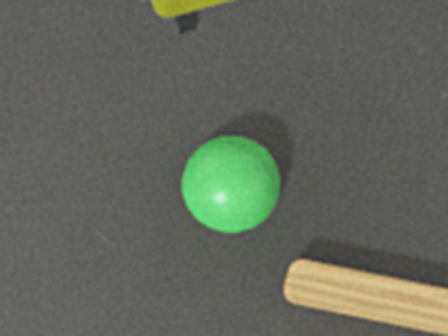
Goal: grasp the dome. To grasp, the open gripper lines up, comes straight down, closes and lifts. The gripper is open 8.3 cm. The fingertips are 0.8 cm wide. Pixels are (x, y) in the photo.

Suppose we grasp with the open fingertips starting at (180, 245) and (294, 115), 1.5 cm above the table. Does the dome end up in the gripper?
No.
